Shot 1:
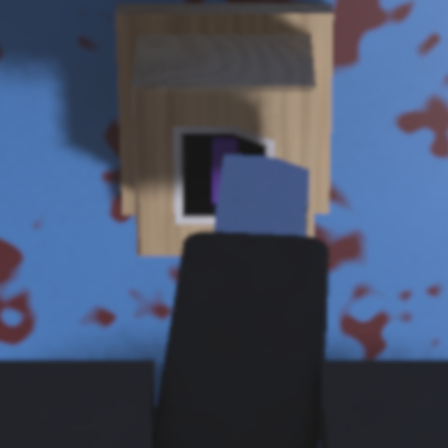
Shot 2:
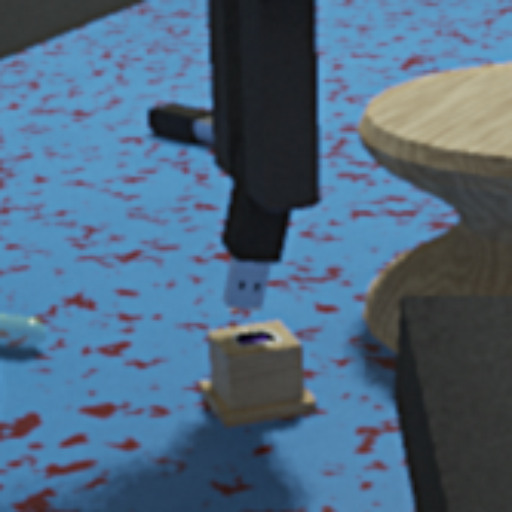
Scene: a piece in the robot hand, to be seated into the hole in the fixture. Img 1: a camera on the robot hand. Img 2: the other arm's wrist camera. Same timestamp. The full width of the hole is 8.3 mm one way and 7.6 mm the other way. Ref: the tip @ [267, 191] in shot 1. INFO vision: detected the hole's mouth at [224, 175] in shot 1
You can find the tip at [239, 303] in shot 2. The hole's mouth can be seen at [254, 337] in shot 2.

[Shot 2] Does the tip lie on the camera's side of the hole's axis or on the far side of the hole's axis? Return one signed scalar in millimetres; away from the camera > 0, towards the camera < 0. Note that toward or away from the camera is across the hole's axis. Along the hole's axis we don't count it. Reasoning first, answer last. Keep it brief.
Shot 2: tip at [239, 303], hole at [254, 337]
Shot 1: tip at [267, 191], hole at [224, 175]
Let g be the gap along the axis, d the offset away from shot 2's camera, and s the offset to the right in shot 2
s ≈ -2.8 mm
In shot 2 it looks 7.7 mm out along the axis: 0.93 g + 0.37 d = 7.7
In shot 1 it looks 3.7 mm across the axis (right is positive): 0.97 d - 0.26 s = 3.7
Solving: g = 7.1 mm, d = 3.1 mm
=> 3.1
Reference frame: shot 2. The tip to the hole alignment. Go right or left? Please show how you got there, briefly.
Tip at [239, 303], hole at [254, 337]
Gap along the axis ≈ 7.1 mm
Pushed straight in, it lands at [241, 332]
Its miss has a component of 12.6 px left
Scale that way ≈ 4.51 px/mm
Offset = 12.6 / 4.51 = 2.8 mm
=> Right
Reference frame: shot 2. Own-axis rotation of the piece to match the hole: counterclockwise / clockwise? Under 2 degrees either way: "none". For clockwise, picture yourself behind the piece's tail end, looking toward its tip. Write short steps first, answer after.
Across its tip, its midline runs from [222, 302] to [256, 304]
Matched to the hole, that would run from [222, 302] to [256, 304]
So it's rolled about 0°
=> none
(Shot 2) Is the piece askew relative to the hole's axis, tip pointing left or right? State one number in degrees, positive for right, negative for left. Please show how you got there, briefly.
Tip at [239, 303]
20 mm back along its center line: [257, 219]
If it were straight, that would be at [235, 217]
The difference has a component of 22.1 px right
At about 4.6 px/mm, that's 22.1 / 4.6 = 4.8 mm
Its tail end leans asin(4.8 / 20) = 14° that way, so its tip points left
=> -14
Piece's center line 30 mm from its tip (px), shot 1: [238, 440]
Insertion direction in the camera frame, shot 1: [0.00, -0.49, 0.87]
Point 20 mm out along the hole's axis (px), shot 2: [249, 252]
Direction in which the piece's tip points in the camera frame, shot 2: [-0.18, 0.93, 0.33]
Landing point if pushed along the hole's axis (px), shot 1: [266, 156]
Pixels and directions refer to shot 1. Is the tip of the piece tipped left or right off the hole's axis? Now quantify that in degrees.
Right, 5 degrees
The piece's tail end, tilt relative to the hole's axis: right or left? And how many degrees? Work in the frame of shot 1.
Left, 5 degrees
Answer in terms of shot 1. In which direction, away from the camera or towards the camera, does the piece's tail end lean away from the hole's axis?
Away
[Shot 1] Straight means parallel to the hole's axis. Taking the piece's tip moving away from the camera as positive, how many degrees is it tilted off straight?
-13°
